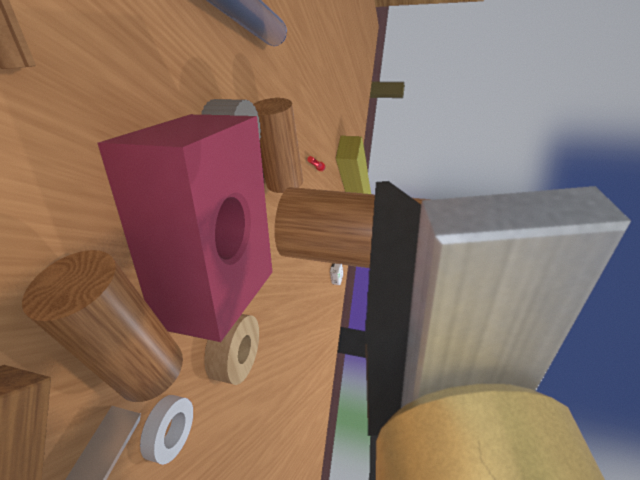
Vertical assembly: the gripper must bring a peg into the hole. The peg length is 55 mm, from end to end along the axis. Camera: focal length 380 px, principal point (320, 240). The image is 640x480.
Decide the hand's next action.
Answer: Shift the peg 5.0 mm down in the image and 10.8 mm farther from the camera. Then slide it straight in.
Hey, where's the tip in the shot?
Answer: (288, 222)
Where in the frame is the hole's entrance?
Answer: (234, 228)
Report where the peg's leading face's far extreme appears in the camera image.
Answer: (298, 223)
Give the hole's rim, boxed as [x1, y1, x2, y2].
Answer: [217, 197, 248, 259]
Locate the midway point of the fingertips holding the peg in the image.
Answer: (381, 226)
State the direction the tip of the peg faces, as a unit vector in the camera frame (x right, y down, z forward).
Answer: [-0.96, -0.12, 0.26]
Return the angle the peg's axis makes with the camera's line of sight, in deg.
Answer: 70°
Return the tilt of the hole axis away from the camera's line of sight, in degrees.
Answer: 62°
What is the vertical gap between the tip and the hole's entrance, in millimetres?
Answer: 27.6 mm
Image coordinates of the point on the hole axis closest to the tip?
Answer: (295, 235)
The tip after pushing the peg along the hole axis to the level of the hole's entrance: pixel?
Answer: (222, 215)
